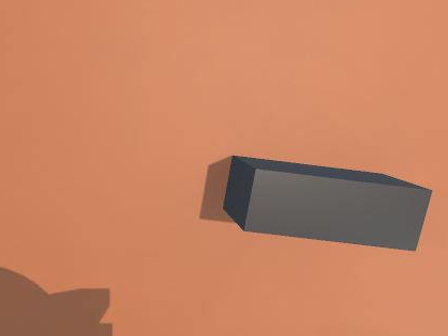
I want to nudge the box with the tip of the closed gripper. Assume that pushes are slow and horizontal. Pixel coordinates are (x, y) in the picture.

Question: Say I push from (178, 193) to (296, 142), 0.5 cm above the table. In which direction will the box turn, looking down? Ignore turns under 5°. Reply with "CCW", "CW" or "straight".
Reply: CW

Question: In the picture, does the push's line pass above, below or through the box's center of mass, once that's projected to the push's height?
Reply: Above it

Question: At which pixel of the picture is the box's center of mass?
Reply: (318, 200)

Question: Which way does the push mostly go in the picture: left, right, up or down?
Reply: right
